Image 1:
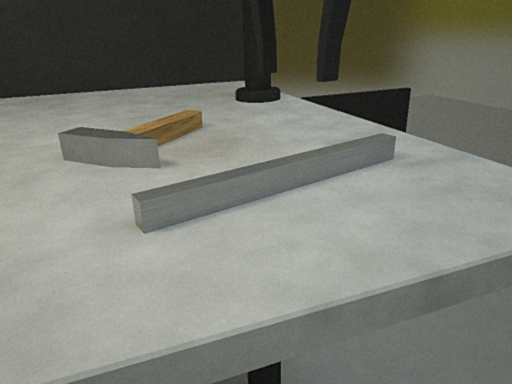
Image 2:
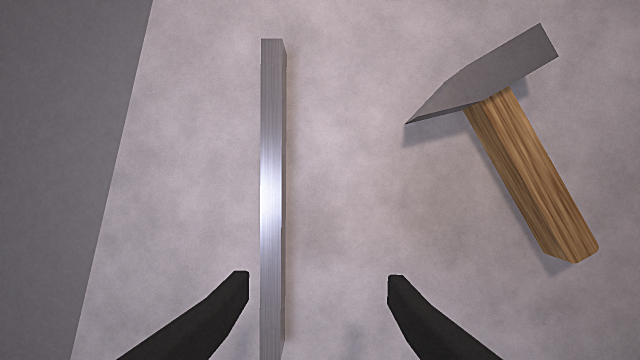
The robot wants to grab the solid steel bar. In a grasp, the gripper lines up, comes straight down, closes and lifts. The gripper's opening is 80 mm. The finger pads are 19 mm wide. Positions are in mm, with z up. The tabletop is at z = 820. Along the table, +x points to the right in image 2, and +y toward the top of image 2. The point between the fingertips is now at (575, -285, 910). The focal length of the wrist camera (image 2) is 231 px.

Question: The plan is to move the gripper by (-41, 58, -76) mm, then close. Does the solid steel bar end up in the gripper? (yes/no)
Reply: yes

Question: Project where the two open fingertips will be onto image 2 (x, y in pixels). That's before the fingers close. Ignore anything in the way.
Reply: (229, 182) and (318, 184)

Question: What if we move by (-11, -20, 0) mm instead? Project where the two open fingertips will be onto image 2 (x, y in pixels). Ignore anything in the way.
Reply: (230, 321) and (368, 325)

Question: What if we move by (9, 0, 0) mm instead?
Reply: (264, 286) and (403, 290)

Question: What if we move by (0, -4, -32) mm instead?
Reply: (263, 270) and (374, 273)

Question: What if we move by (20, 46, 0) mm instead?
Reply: (283, 208) and (423, 211)

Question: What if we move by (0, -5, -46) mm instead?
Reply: (267, 263) and (370, 266)

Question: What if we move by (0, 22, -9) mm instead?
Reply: (253, 243) and (383, 247)

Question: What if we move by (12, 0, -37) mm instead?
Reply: (280, 262) and (388, 265)
